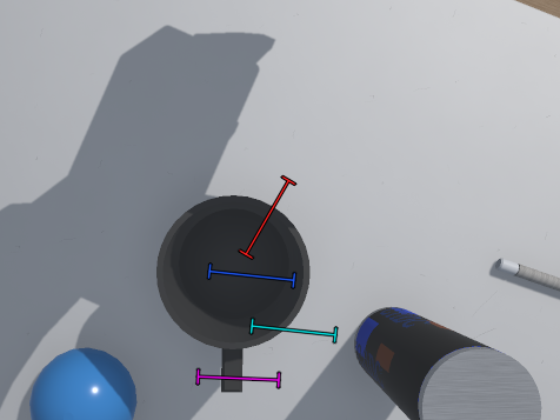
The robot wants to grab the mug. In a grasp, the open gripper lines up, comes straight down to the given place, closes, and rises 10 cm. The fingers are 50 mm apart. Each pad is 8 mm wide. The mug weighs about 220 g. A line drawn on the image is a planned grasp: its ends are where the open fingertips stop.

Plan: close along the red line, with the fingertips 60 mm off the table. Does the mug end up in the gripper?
Yes
